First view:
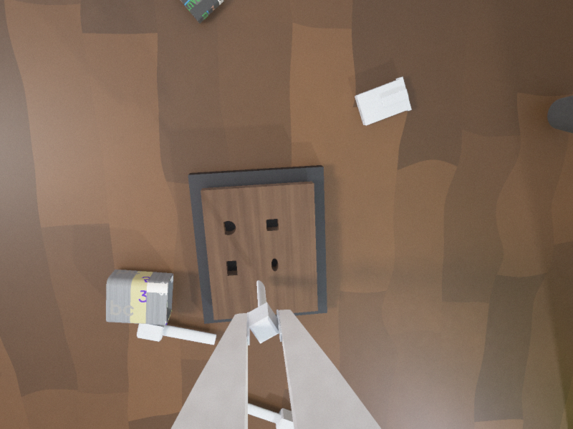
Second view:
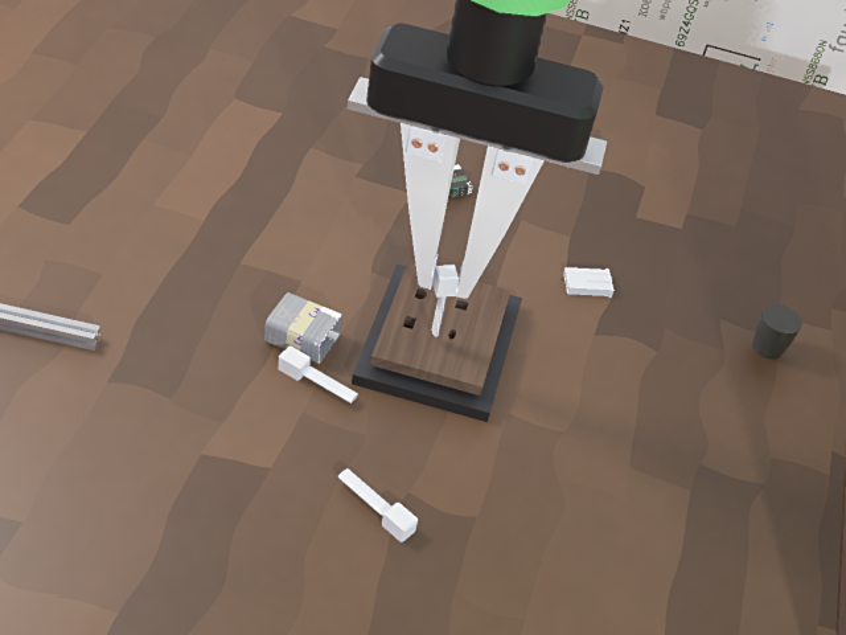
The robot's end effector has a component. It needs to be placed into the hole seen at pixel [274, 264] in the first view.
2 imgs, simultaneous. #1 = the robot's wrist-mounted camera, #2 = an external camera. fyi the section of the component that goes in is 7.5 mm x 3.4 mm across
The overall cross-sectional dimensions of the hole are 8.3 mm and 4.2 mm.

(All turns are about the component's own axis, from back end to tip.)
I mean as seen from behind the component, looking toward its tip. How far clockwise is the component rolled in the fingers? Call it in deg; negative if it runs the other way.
-26.7

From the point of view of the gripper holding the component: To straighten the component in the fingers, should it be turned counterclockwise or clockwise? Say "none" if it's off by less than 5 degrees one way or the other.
clockwise
